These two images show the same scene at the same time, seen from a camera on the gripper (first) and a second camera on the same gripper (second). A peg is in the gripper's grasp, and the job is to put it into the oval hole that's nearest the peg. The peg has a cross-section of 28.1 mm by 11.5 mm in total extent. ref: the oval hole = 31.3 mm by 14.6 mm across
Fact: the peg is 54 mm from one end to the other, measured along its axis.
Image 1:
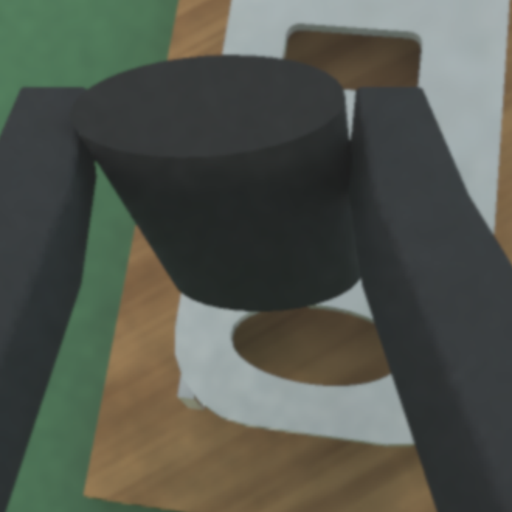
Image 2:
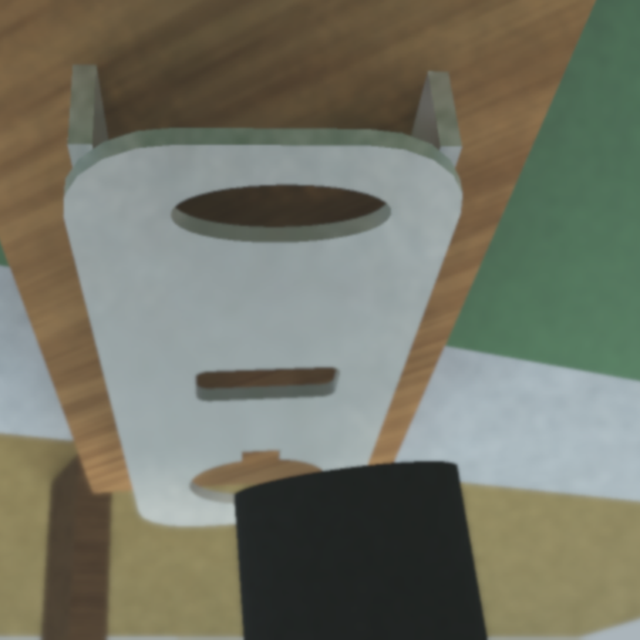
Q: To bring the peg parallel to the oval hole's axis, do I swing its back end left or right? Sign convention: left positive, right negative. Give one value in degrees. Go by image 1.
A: -2
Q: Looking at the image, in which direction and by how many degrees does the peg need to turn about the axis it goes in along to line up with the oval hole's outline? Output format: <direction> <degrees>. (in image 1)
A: clockwise 9
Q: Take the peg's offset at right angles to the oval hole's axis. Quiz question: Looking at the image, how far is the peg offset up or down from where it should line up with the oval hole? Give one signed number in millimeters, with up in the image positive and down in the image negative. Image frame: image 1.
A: +2 mm
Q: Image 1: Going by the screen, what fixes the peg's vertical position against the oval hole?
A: Bring it lower
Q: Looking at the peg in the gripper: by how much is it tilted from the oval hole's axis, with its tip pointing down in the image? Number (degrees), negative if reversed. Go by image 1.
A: 2
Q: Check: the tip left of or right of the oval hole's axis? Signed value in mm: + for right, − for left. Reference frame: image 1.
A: -5
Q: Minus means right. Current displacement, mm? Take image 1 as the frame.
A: 5 mm
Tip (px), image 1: (266, 274)
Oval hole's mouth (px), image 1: (315, 344)
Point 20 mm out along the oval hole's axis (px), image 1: (310, 318)
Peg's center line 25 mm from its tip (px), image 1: (243, 211)
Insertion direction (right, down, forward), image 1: [0.13, 0.37, 0.92]
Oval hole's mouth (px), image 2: (283, 214)
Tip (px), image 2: (346, 480)
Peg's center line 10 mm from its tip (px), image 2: (356, 562)
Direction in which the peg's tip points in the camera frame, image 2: [-0.14, -0.88, 0.45]
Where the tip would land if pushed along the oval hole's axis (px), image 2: (322, 219)
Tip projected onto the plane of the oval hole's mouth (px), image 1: (284, 333)
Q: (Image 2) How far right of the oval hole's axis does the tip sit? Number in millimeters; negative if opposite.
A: 6
